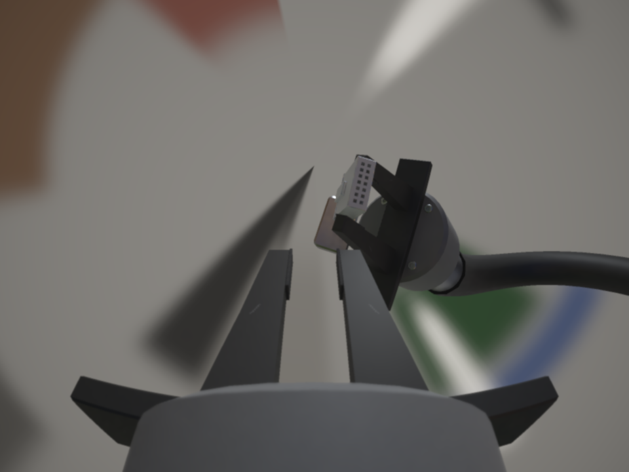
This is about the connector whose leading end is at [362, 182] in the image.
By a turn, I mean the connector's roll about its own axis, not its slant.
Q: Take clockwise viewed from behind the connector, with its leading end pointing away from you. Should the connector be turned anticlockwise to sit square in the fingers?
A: Yes
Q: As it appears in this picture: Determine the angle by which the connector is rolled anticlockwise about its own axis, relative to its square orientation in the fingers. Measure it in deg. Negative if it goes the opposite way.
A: +5
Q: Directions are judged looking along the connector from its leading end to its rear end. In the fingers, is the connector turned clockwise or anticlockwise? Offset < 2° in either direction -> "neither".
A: Anticlockwise
